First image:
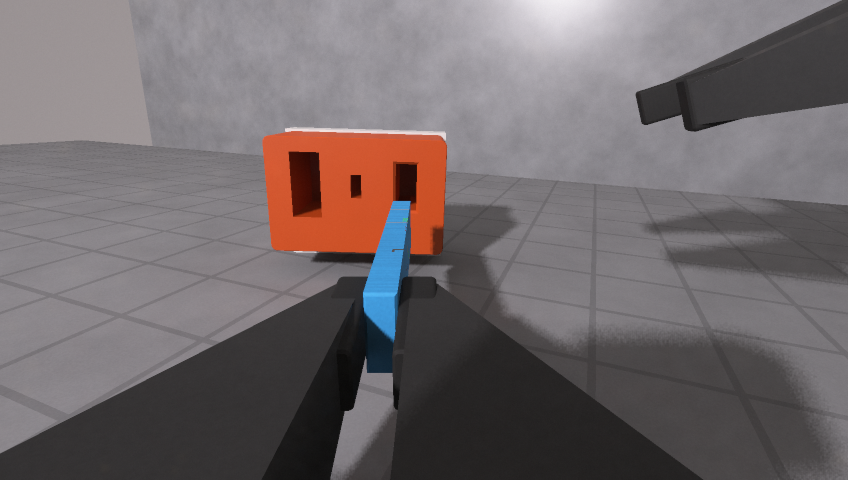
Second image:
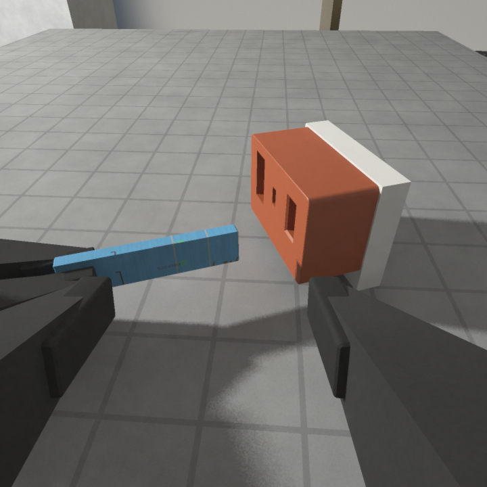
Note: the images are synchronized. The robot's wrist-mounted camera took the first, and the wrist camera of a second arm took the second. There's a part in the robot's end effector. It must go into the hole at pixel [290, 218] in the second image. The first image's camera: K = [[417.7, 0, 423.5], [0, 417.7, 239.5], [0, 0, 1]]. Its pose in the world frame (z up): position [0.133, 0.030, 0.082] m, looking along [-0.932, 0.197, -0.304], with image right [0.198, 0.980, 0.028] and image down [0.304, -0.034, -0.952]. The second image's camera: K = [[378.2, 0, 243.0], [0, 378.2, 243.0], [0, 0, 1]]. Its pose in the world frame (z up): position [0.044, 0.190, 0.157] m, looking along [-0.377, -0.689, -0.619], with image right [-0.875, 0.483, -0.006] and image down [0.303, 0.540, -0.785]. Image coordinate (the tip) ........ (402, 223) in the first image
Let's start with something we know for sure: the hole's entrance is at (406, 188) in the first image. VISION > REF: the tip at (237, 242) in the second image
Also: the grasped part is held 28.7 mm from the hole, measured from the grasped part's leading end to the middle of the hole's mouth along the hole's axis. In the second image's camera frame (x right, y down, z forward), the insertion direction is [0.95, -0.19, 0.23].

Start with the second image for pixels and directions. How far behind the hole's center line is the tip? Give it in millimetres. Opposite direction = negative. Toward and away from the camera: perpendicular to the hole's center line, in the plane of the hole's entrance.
+5.7
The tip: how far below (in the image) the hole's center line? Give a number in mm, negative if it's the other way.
+6.9
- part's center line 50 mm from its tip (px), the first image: (393, 270)
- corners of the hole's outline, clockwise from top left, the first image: (395, 164), (417, 164), (416, 211), (395, 210)
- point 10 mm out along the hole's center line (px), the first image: (405, 192)
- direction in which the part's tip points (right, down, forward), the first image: [0.00, -0.30, 0.95]
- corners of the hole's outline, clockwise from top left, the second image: (287, 196), (295, 206), (292, 240), (285, 230)
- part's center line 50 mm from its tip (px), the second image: (137, 262)
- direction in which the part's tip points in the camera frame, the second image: [0.95, -0.19, 0.23]
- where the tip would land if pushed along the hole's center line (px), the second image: (288, 232)
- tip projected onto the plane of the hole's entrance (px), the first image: (405, 207)
